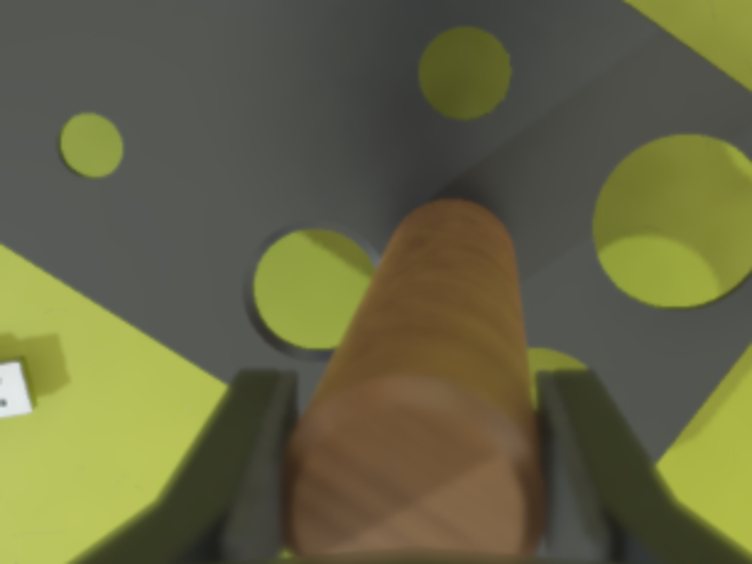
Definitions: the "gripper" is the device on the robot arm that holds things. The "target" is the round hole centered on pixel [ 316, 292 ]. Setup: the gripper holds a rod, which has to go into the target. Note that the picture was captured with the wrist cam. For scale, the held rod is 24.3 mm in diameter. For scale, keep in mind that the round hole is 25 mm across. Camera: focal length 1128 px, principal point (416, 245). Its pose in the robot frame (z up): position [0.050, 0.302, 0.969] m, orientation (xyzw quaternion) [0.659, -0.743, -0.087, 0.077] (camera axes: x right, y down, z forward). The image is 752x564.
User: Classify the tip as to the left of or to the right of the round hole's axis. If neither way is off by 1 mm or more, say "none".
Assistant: Right

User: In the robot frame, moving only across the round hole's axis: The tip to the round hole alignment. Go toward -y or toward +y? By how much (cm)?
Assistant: 2.71 cm +y

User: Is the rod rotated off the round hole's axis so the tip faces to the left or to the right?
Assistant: Right

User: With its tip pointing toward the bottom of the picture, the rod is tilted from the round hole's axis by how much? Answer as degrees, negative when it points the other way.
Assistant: 3

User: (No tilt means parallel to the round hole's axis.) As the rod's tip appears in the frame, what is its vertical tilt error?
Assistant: Tip tilted down

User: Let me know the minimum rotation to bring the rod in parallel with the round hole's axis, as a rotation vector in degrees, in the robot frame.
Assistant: [3, -4, 0]

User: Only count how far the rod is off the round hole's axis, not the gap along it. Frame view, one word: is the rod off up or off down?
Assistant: up

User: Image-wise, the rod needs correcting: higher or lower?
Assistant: Lower

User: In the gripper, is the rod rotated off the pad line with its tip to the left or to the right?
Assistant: Right

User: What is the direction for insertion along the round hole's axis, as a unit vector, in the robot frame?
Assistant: [0.00, 0.00, -1.00]

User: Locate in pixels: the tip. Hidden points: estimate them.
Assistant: (451, 260)

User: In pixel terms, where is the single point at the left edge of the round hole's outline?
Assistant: (252, 292)

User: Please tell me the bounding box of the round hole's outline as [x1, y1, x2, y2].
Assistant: [253, 230, 379, 352]

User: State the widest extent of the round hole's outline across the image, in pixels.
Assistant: 127

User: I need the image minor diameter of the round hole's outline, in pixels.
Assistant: 121

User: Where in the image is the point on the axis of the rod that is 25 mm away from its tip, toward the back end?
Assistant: (446, 288)

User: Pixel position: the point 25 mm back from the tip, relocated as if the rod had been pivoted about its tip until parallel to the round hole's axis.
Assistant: (456, 296)

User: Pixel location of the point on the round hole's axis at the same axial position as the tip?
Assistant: (314, 298)

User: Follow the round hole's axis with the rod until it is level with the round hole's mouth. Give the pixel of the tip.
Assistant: (450, 255)
